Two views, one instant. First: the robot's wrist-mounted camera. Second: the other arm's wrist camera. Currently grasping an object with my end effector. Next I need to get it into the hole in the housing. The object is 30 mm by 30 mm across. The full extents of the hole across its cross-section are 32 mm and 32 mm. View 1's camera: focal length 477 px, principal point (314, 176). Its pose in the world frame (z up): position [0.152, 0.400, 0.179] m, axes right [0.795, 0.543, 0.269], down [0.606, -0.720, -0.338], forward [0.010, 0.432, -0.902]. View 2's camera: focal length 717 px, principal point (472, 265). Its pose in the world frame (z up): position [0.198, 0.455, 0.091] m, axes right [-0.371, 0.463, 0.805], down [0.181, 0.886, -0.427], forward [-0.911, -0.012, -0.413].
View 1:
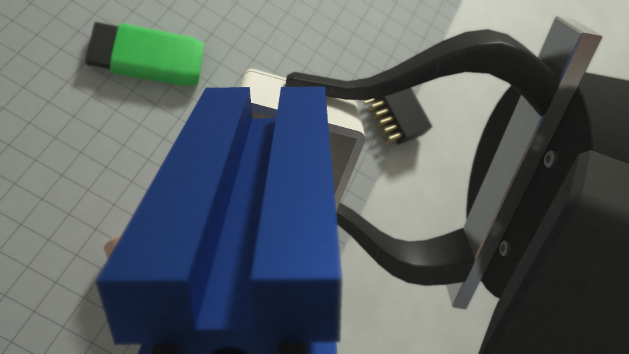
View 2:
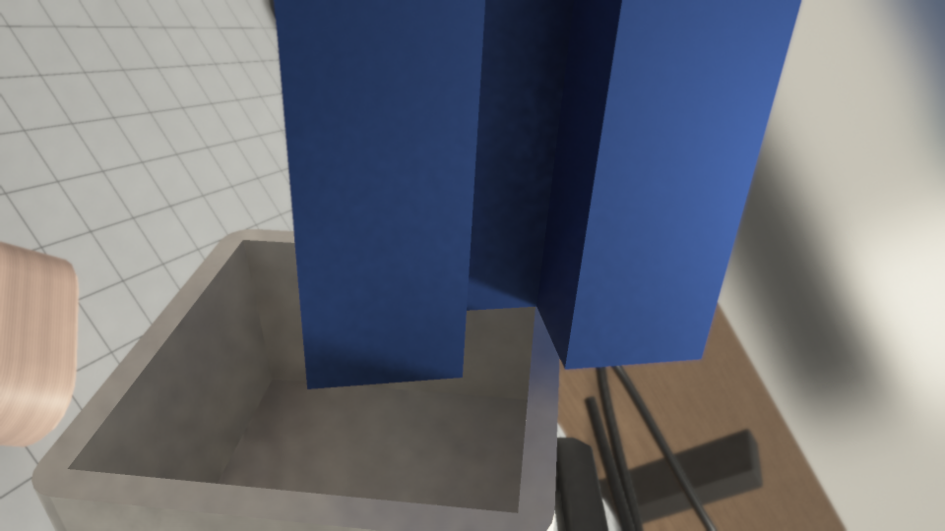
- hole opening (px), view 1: (286, 172)
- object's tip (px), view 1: (268, 141)
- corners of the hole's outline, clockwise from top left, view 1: (243, 109), (357, 138), (322, 225), (220, 203)
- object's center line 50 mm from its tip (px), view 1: (247, 262)
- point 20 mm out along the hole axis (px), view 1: (284, 214)
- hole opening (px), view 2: (347, 343)
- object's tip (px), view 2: (477, 268)
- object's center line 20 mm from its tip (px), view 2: (492, 47)
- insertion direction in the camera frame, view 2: [0.01, 0.84, 0.54]
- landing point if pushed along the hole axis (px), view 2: (477, 300)
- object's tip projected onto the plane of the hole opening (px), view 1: (269, 134)

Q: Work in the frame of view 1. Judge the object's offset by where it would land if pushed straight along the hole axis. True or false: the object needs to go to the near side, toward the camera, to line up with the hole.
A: False

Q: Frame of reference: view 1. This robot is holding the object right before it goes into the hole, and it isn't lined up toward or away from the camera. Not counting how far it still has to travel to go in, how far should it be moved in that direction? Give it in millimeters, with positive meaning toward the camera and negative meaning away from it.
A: -11.8 mm

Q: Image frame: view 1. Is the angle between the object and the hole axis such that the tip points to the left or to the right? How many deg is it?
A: right, 1°

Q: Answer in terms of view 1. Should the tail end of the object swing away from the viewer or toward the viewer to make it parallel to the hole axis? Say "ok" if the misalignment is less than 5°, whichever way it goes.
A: ok

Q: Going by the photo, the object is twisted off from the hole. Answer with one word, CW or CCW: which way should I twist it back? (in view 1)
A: CW

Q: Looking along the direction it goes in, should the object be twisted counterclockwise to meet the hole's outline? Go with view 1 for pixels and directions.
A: No.

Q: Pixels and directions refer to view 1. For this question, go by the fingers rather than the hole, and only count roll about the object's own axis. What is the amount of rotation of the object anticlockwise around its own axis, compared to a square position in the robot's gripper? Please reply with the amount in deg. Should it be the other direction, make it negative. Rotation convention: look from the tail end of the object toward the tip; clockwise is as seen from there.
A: 0

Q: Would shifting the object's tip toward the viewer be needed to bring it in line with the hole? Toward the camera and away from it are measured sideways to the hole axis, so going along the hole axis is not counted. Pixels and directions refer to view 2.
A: yes

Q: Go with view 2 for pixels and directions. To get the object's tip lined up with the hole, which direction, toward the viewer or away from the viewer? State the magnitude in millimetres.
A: toward, 5.1 mm

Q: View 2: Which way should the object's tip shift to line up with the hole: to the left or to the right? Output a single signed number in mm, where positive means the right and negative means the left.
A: -12.0

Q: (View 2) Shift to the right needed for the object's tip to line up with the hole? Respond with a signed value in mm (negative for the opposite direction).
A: -12.0
